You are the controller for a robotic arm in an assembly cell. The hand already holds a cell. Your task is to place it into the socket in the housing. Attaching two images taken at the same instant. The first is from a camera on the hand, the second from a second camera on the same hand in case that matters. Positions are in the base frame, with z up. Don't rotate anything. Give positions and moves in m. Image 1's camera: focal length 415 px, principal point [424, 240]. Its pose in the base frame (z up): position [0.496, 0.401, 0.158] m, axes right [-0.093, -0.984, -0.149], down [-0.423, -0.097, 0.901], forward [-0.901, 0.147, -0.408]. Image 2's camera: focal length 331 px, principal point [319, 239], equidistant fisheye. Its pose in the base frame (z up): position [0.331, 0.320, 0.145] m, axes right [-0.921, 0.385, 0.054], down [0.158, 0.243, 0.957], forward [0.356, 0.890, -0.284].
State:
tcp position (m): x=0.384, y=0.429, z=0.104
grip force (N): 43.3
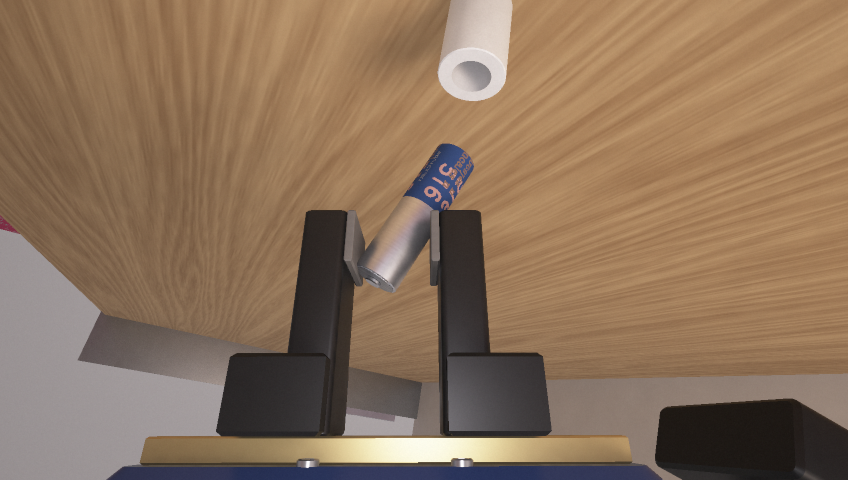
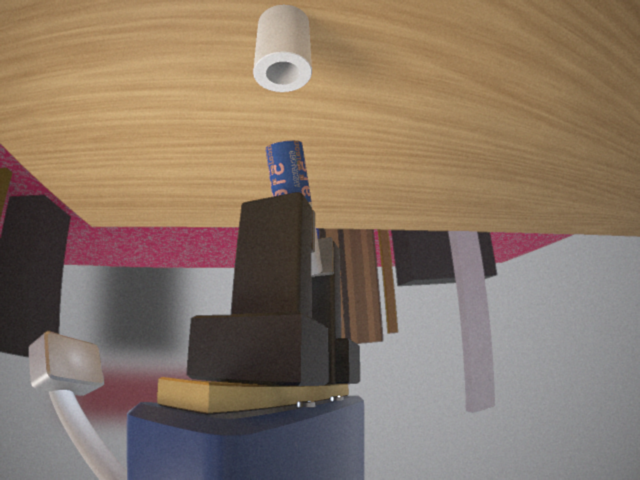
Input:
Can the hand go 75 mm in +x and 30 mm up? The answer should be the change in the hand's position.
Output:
x=0.075, y=0.000, z=0.030
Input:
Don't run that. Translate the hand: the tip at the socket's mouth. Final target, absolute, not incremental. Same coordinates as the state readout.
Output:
x=0.384, y=0.427, z=0.067
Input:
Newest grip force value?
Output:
43.3 N
